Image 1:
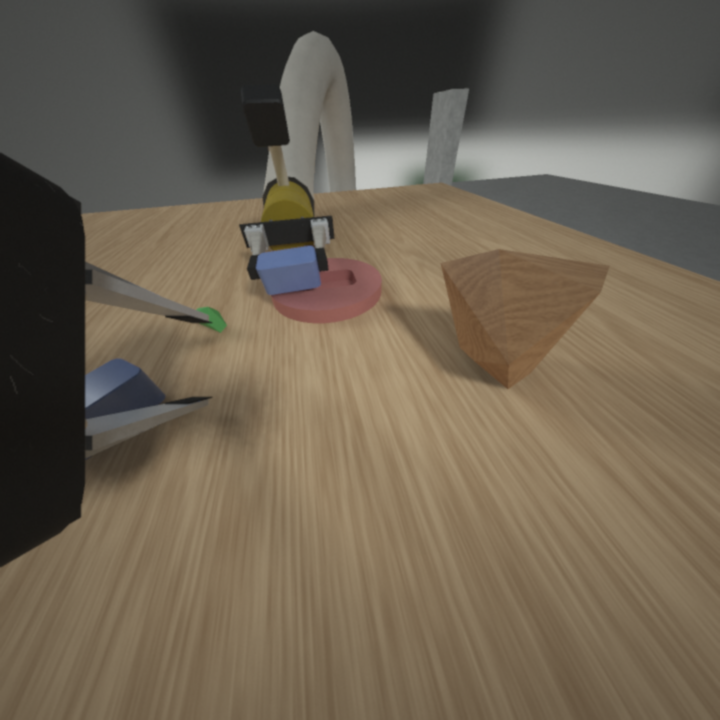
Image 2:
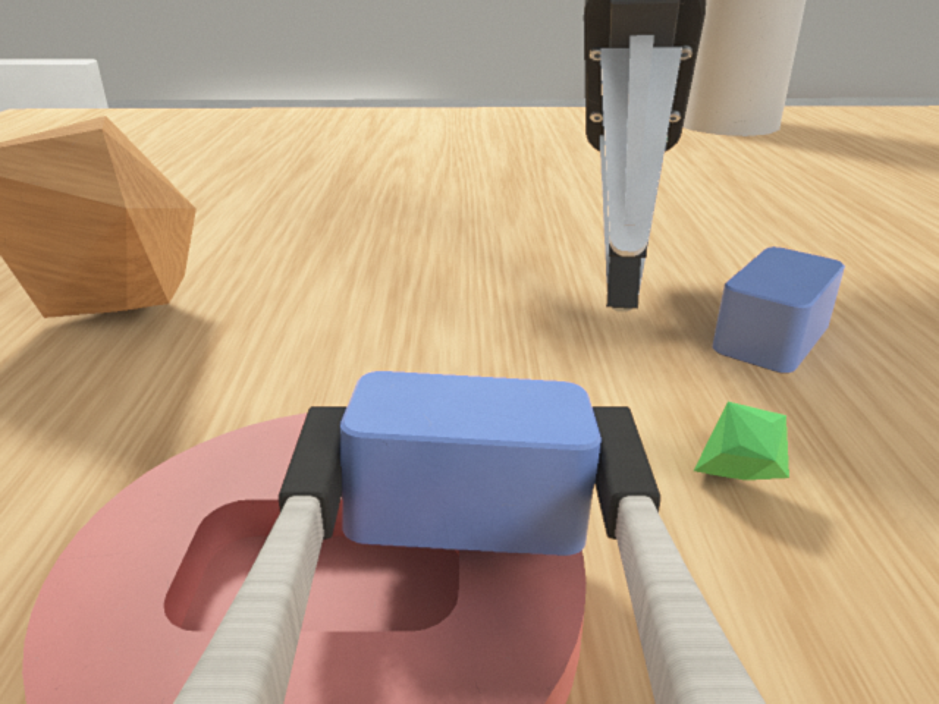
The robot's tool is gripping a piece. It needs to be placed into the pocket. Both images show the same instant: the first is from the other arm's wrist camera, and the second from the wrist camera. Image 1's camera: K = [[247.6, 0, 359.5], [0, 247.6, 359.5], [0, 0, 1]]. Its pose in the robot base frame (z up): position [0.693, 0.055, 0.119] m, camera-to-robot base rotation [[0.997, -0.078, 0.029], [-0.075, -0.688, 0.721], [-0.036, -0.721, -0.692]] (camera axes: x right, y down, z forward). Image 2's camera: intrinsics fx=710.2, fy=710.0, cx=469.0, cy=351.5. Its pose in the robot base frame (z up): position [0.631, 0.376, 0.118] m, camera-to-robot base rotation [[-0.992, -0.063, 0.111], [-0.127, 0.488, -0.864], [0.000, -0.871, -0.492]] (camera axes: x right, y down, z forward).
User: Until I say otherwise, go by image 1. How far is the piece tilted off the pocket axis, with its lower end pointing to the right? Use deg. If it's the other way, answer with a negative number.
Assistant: 3

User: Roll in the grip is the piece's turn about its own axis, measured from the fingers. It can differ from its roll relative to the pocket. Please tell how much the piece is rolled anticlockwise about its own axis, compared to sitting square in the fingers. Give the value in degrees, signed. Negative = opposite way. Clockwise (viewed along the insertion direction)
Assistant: -1

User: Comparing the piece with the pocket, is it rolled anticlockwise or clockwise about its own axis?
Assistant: Clockwise

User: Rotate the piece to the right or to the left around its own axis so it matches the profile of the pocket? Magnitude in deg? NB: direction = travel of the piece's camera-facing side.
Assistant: 2 deg right

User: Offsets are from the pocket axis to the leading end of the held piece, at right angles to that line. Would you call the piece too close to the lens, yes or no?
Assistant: Yes

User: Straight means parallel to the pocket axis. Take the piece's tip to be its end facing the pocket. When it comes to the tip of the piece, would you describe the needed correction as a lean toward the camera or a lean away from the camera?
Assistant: Toward

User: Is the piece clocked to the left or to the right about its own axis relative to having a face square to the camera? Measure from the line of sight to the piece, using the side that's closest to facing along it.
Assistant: Left

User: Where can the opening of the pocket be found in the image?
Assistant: (325, 279)

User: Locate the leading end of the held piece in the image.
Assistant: (294, 282)

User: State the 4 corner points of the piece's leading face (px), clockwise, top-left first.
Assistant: (268, 279), (318, 271), (320, 287), (267, 295)

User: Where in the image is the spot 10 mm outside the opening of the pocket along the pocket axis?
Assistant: (324, 269)

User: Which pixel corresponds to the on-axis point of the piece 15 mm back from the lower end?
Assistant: (289, 267)

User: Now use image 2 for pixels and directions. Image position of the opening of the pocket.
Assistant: (321, 558)

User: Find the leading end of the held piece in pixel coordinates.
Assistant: (465, 509)

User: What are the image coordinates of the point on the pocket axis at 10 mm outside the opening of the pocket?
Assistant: (315, 520)

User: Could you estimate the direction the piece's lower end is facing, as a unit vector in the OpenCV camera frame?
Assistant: [-0.05, 0.92, 0.39]

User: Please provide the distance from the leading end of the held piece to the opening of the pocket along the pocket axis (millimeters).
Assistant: 4.9

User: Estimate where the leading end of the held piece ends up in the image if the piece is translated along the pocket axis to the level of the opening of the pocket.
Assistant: (465, 526)

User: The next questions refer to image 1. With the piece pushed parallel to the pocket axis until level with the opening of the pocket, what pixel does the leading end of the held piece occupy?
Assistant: (295, 288)
